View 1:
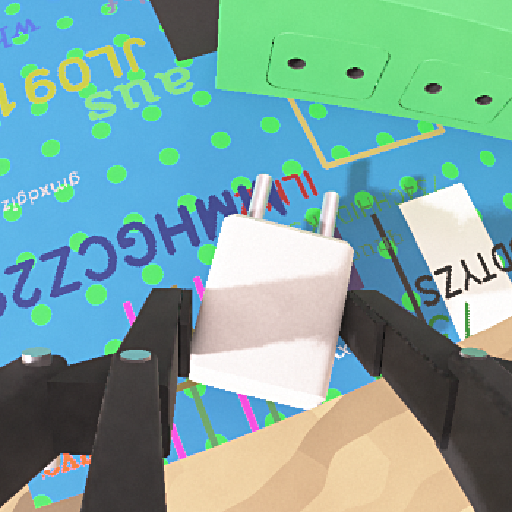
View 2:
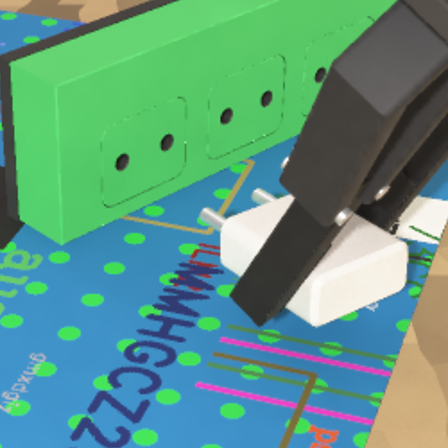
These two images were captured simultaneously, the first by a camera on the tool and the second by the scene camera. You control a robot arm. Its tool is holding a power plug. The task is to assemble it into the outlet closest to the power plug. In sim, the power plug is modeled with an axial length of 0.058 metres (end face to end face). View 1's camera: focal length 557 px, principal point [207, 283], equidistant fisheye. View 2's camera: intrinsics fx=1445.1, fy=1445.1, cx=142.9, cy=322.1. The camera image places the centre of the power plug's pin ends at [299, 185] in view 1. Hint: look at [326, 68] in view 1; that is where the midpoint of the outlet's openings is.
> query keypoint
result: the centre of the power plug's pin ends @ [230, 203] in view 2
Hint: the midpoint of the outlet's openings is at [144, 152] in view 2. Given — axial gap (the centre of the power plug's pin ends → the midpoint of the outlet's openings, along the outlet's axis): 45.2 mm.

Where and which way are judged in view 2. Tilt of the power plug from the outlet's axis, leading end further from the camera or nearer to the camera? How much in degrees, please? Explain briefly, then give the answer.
If it were straight, the power plug would be seen about 53° from end-on
It's seen about 46° from end-on
Its tail end leans 53 - 46 = 7° nearer to the camera, so its leading end points further from the camera
Final answer: further, 7°
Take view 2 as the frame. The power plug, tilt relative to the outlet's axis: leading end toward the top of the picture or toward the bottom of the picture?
up
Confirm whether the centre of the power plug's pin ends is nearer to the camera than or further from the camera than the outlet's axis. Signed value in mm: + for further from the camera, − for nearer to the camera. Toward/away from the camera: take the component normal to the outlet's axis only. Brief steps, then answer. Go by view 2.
View 2: leading end at [230, 203], outlet at [144, 152]
View 1: leading end at [299, 185], outlet at [326, 68]
Let g be the gap along the axis, d the offset away from view 2's camera, and s the offset downward in view 2
s ≈ 1.6 mm
In view 2 it looks 29.2 mm out along the axis: 0.76 g + 0.65 d = 29.2
In view 1 it looks -6.3 mm across the axis (right is positive): 0.65 d - 0.76 s = -6.3
Solving: g = 45.1 mm, d = -7.8 mm
Final answer: -7.8
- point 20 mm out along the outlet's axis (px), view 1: [324, 119]
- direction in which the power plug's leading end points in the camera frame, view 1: [0.25, -0.92, 0.31]
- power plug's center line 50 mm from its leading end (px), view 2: [344, 274]
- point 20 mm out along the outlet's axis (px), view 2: [188, 175]
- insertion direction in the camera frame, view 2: [-0.67, -0.43, 0.61]
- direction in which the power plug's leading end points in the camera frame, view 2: [-0.57, -0.44, 0.70]
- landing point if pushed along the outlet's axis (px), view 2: [128, 149]
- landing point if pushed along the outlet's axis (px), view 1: [306, 57]
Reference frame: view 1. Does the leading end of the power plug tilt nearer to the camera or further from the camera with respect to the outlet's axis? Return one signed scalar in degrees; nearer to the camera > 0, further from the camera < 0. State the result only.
-4
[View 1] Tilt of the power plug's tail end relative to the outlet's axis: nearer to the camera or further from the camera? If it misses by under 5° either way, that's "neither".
neither
